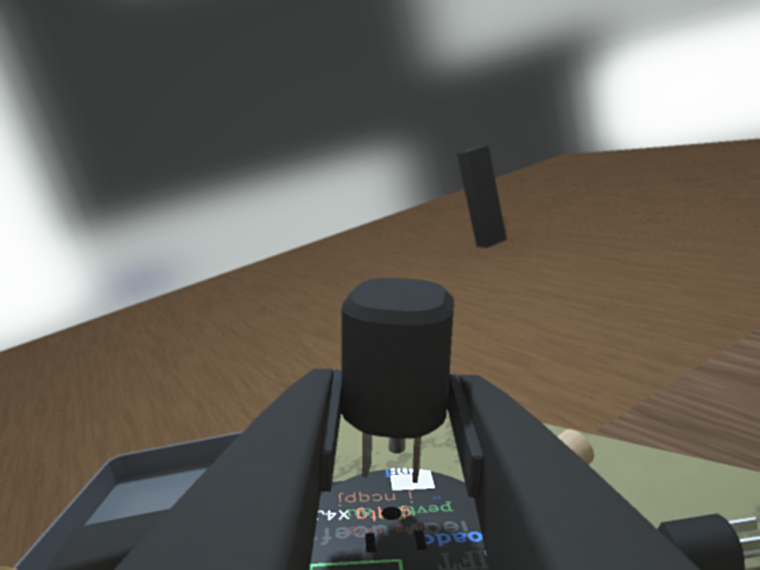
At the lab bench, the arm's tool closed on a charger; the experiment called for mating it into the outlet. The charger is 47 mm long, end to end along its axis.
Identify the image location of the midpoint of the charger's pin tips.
(393, 462)
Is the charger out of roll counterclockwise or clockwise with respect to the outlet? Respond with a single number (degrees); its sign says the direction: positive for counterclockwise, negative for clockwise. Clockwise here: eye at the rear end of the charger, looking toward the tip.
-13
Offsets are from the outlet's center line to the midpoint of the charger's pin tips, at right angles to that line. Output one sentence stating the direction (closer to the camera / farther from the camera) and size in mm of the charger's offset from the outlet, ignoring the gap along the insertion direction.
The charger is 6.0 mm farther from the camera.
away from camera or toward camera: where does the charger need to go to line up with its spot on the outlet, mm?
toward camera, 6.0 mm
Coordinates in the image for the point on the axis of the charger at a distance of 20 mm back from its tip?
(396, 394)
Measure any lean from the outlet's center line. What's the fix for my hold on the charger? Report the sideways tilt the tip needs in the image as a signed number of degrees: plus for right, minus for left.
2°
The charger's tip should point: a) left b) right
b
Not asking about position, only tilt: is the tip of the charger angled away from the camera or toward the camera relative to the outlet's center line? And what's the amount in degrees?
2° away
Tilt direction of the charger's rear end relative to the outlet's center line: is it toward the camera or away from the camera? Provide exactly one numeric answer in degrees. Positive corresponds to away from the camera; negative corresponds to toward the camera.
-2
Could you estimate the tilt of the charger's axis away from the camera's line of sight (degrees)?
56
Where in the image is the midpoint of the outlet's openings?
(393, 527)
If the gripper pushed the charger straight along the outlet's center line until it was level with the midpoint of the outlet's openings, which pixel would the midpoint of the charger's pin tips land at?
(393, 513)
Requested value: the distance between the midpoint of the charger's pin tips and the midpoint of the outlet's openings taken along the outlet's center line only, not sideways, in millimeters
15.6
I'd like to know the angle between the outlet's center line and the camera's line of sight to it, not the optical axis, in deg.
52
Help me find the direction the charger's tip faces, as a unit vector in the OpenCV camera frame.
[-0.02, 0.95, 0.30]
